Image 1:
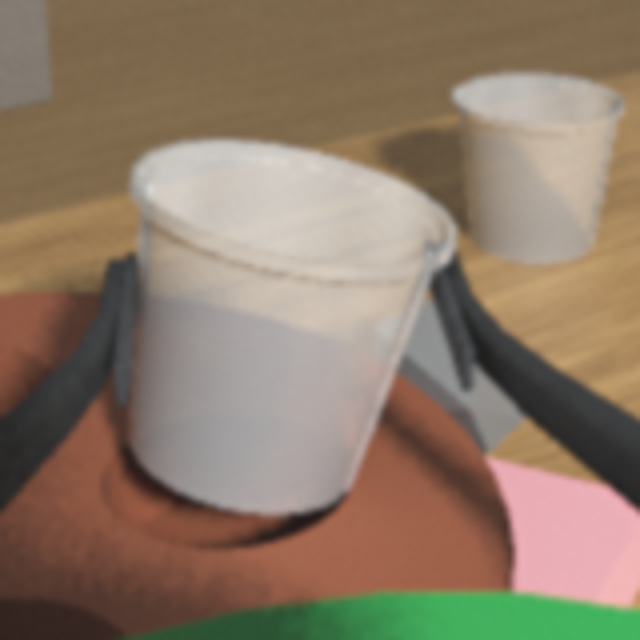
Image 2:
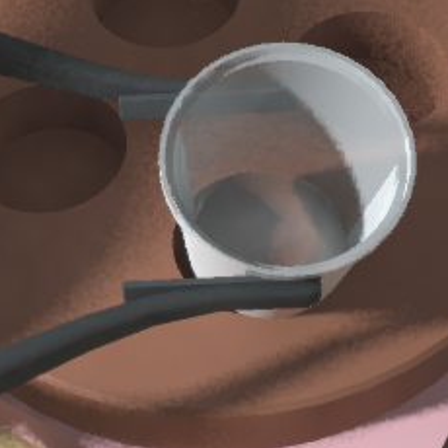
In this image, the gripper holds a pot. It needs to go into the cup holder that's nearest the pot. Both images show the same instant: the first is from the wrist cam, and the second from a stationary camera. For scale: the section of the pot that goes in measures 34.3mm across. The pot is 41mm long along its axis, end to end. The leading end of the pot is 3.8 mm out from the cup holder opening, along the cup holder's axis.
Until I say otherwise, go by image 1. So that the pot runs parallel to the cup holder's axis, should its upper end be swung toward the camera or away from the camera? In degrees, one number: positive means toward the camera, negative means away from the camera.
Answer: 1

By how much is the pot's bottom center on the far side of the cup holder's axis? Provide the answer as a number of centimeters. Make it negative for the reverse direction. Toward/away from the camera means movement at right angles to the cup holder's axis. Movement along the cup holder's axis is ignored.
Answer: 0.15

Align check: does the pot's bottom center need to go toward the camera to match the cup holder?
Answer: yes
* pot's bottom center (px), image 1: [243, 449]
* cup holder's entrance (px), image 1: [225, 477]
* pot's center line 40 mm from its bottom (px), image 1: [294, 202]
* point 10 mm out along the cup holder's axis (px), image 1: [222, 419]
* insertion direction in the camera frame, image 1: [0.02, 0.90, 0.44]
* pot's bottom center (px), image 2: [267, 241]
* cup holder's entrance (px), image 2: [259, 241]
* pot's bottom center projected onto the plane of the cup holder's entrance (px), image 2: [266, 251]
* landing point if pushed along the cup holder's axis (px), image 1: [243, 471]

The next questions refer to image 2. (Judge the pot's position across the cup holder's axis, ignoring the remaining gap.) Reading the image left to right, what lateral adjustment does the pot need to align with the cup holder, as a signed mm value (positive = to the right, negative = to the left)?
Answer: -1.9 mm
